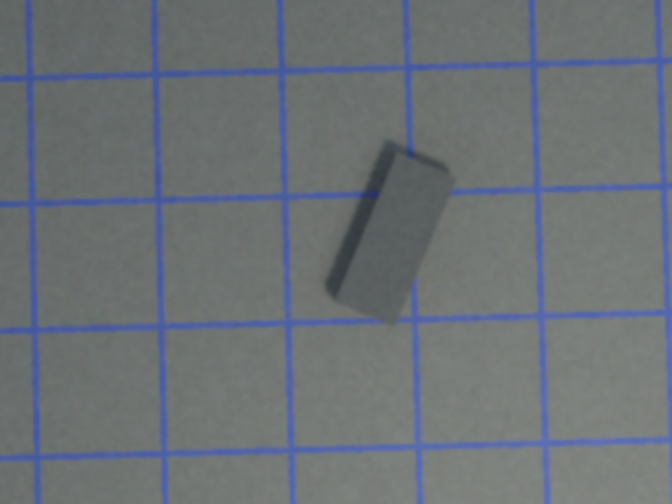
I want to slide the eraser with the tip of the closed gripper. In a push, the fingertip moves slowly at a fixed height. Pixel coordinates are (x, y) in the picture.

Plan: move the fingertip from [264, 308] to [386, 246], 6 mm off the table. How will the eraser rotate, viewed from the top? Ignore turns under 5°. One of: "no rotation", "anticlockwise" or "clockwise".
anticlockwise
